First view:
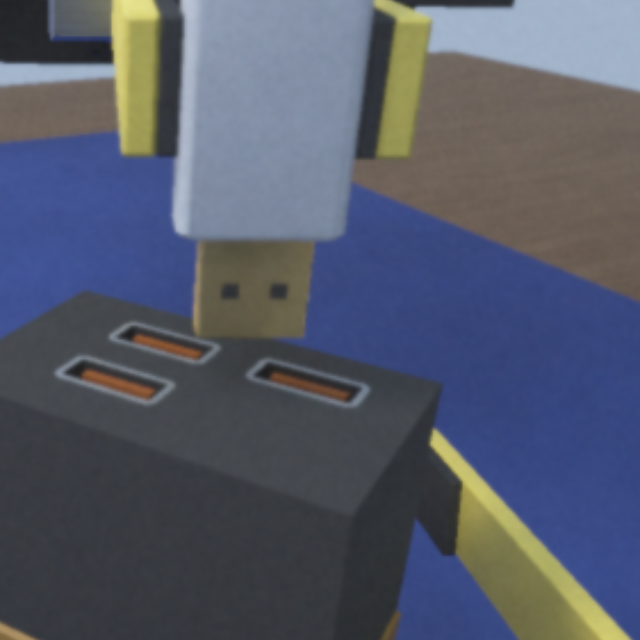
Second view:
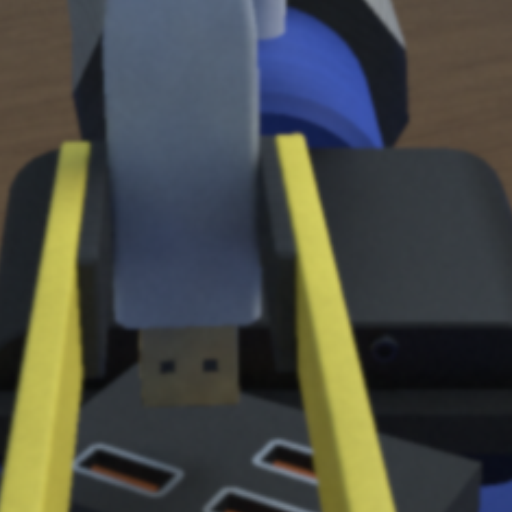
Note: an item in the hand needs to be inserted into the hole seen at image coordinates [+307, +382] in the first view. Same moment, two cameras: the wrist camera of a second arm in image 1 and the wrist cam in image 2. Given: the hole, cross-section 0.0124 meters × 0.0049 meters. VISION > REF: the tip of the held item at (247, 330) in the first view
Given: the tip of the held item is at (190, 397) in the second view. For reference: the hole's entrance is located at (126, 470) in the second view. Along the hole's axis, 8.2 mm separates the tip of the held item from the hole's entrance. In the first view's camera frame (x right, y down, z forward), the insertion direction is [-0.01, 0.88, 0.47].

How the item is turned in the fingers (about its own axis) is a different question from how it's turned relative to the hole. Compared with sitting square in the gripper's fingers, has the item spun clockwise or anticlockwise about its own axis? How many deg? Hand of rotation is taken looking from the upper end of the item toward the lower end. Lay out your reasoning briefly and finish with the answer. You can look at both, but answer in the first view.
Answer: Across its lower end, its midline runs from (194, 330) to (300, 330)
Square in the fingers, that would run from (194, 330) to (300, 330)
So it's rolled about 0°
So: 0 deg
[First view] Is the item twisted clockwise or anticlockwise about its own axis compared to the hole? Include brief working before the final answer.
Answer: Across its lower end, its midline runs from (194, 330) to (300, 330)
Matched to the hole, that would run from (200, 318) to (297, 343)
So it's rolled about 33° anticlockwise
So: Anticlockwise
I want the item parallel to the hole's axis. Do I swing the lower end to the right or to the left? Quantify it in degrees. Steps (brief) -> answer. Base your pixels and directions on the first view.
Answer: Lower end at (247, 330)
30 mm back along its center line: (271, 53)
If it were straight, that would be at (272, 53)
The difference has a component of 1.3 px to the left
At about 10.28 px/mm, that's 1.3 / 10.28 = 0.1 mm
Its upper end leans asin(0.1 / 30) = 0° that way
So: 0 deg
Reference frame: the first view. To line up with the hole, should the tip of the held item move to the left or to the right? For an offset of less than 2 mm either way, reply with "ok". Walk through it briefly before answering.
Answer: Lower end at (247, 330), hole at (307, 382)
Gap along the axis ≈ 8.2 mm
Pushed straight in, it lands at (241, 394)
Its miss has a component of 63.6 px to the left
Scale that way ≈ 8.56 px/mm
Offset = 63.6 / 8.56 = 7.4 mm
So: Right
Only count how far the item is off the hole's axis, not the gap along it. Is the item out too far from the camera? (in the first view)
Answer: No
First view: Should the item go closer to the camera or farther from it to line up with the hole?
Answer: Farther
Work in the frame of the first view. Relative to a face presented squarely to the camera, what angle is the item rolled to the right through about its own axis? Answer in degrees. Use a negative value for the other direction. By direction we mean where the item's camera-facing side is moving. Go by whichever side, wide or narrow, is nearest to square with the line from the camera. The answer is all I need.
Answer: +10
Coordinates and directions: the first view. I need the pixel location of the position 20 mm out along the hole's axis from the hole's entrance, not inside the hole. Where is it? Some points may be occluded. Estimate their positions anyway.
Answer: (327, 222)
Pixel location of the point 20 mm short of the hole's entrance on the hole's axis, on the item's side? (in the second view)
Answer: (119, 327)
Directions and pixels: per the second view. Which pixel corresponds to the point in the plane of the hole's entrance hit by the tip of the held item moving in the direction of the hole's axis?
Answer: (191, 454)
